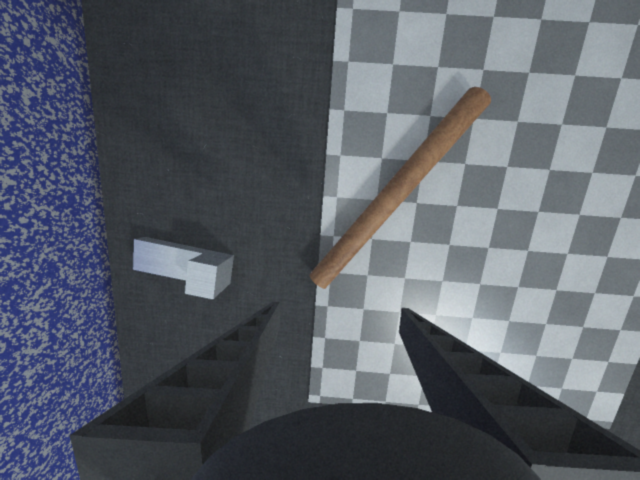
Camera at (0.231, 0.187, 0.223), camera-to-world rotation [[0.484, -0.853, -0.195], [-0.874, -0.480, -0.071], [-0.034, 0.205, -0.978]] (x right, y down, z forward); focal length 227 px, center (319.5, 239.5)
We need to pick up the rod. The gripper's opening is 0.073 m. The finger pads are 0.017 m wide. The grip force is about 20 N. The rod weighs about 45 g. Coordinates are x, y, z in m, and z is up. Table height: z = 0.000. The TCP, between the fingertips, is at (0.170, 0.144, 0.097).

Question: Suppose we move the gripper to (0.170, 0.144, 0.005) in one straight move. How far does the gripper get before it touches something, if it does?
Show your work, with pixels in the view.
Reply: Path of the gripper's tip: (339, 317) to (334, 267)
Height above the table: 0.097 m to 0.005 m
Nothing is in the way.
Answer: All the way

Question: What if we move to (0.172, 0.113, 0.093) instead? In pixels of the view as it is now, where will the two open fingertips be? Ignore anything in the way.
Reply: (325, 331) and (441, 336)

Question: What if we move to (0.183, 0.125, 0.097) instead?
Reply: (316, 310) and (438, 316)

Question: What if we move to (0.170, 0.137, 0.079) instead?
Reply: (294, 305) and (400, 310)

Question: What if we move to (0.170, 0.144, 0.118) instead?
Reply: (271, 335) and (412, 342)
